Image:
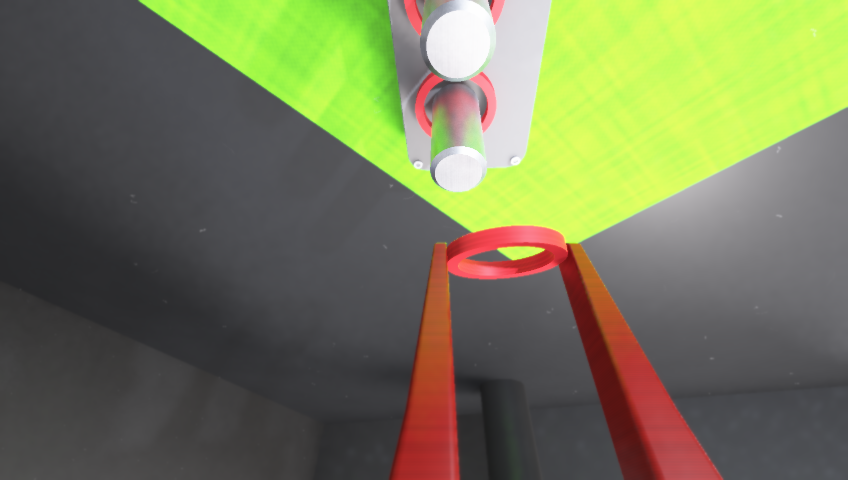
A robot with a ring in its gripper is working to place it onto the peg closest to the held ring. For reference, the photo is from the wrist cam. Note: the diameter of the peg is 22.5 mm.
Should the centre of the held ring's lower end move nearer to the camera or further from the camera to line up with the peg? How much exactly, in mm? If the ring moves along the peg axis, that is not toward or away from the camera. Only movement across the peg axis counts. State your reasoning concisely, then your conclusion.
Leading end at [503, 247], peg at [458, 173]
Gap along the axis ≈ 34.1 mm
Pushed straight on, it lands at [493, 182]
Its miss has a component of 12.6 px further from the camera
Scale that way ≈ 1.97 px/mm
Offset = 12.6 / 1.97 = 6.4 mm
Answer: Nearer, 6.4 mm

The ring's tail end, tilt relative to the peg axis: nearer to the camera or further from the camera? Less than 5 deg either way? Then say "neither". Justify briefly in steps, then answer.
Leading end at [503, 247]
10 mm back along its center line: [506, 276]
If it were straight, that would be at [506, 271]
The difference has a component of 6.2 px further from the camera
At about 1.79 px/mm, that's 6.2 / 1.79 = 3.5 mm
Its tail end leans asin(3.5 / 10) = 20° that way, so its leading end points nearer to the camera
Answer: Further

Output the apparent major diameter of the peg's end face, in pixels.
47 px

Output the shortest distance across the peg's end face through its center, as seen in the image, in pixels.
37 px

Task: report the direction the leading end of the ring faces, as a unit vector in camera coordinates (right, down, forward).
[-0.04, -0.93, 0.36]
